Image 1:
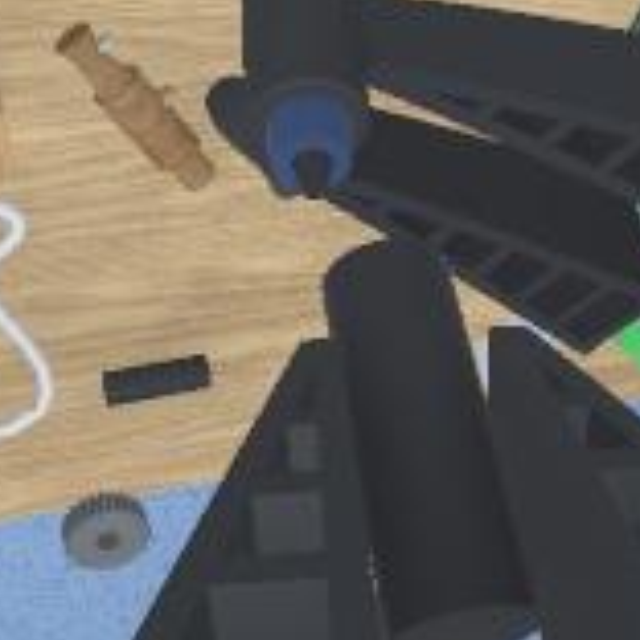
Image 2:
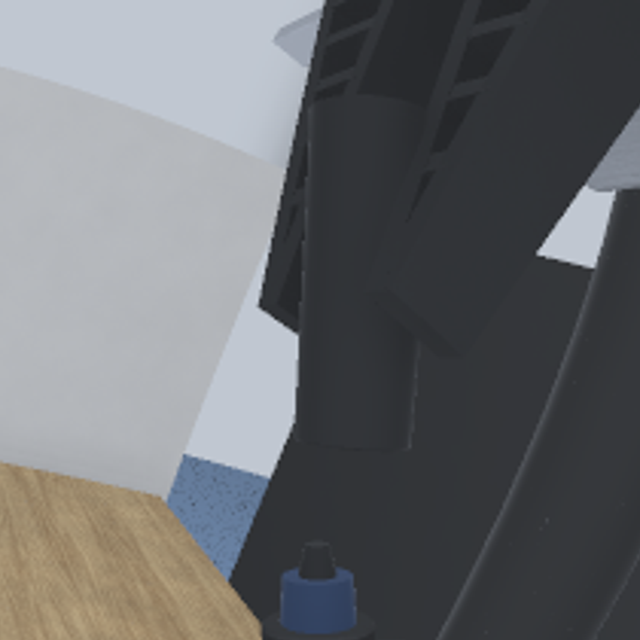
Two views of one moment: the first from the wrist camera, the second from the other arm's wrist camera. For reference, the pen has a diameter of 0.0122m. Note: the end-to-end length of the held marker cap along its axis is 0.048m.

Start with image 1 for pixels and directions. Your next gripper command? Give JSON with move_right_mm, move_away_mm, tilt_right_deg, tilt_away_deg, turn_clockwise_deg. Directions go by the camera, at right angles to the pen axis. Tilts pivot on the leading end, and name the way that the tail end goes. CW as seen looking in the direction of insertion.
{"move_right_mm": -7.9, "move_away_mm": -0.3, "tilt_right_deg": -5, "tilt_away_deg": 3, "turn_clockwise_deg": 0}
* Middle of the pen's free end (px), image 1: (314, 191)
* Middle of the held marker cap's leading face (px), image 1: (385, 279)
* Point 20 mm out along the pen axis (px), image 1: (324, 311)
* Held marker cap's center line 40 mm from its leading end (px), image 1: (450, 567)
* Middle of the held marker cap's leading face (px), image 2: (352, 443)
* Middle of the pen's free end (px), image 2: (317, 543)
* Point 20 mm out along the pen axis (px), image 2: (314, 412)
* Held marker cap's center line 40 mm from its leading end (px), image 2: (368, 165)
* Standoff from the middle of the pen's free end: 16 mm
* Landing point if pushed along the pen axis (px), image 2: (353, 552)
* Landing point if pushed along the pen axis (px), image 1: (372, 186)

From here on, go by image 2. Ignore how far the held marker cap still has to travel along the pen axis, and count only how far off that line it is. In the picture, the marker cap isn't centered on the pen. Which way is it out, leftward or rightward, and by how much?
Rightward, 5 mm

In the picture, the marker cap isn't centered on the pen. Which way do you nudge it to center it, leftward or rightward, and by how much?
Leftward, 5 mm
